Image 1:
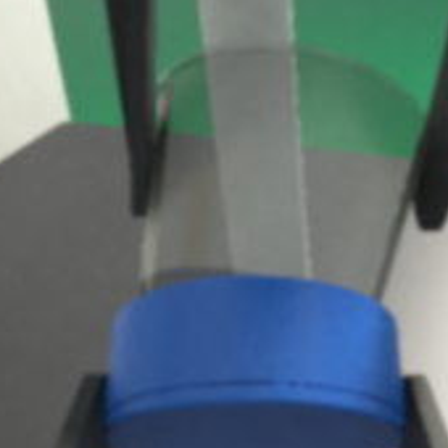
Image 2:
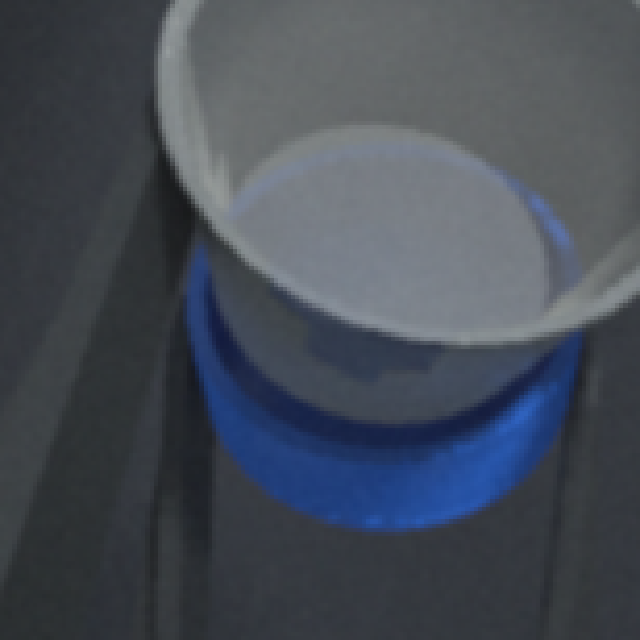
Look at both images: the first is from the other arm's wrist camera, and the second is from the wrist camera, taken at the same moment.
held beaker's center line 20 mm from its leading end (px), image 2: (407, 197)
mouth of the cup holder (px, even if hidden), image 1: (255, 339)
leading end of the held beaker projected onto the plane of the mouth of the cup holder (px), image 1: (255, 340)
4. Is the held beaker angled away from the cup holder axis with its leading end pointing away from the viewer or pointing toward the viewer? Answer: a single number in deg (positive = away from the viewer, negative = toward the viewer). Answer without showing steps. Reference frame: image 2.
+8
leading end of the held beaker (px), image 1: (255, 314)
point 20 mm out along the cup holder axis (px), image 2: (383, 210)
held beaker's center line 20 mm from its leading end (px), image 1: (271, 231)
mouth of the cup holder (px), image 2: (385, 289)
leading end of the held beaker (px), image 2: (384, 264)
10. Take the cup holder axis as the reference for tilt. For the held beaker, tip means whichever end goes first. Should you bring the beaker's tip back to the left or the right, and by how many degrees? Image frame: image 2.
The right, 9°
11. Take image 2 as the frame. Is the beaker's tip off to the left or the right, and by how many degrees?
The left, 9°
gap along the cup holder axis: 6.2 mm
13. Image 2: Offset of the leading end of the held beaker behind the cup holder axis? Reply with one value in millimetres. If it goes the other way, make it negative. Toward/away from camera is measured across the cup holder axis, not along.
+0.5
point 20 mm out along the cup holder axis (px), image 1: (255, 257)
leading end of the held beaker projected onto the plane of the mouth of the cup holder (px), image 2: (385, 287)
